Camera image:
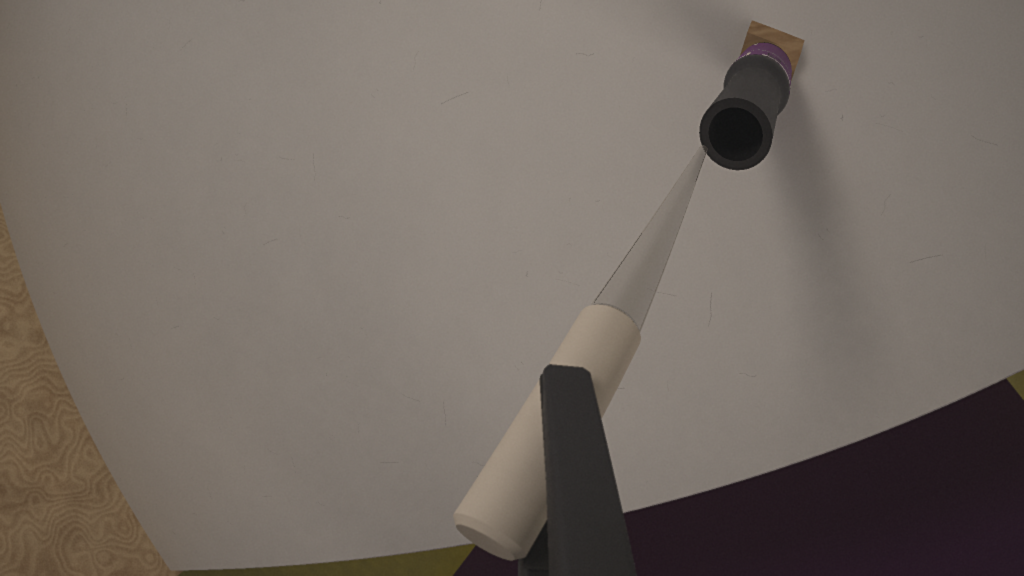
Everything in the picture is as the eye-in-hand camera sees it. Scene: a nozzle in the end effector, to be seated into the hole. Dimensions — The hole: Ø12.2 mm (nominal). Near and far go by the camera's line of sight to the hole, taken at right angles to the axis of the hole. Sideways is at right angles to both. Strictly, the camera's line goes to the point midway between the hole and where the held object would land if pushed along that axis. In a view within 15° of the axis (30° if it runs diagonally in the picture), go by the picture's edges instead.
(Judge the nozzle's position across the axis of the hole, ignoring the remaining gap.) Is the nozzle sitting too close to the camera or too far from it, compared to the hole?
Too far
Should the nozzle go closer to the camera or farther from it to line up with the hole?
Closer
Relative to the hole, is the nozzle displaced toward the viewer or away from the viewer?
Away from the viewer
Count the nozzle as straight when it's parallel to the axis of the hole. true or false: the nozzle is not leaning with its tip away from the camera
true
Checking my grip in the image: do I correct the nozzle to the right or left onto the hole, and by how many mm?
Right, 4.7 mm
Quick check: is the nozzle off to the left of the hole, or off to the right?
It's off to the left.
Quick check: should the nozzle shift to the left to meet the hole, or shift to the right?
It should shift to the right.
